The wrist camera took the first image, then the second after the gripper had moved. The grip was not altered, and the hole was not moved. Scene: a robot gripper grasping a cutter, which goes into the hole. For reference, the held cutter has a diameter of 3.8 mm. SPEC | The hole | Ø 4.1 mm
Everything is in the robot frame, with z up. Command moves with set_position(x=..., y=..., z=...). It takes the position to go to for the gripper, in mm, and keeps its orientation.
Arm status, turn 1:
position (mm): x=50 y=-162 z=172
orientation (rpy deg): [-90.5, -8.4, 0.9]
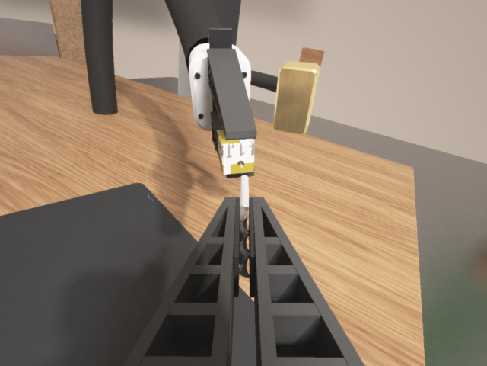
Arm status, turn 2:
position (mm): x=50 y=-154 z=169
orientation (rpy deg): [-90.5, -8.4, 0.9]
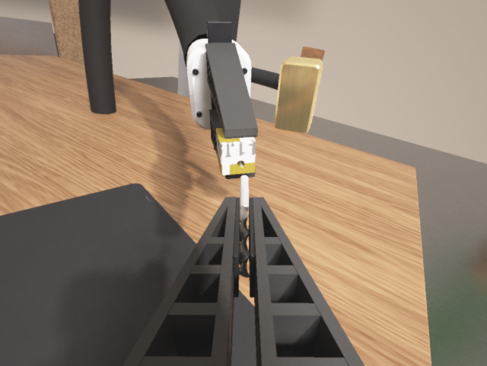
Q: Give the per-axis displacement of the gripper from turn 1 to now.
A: x=0 y=8 z=-3
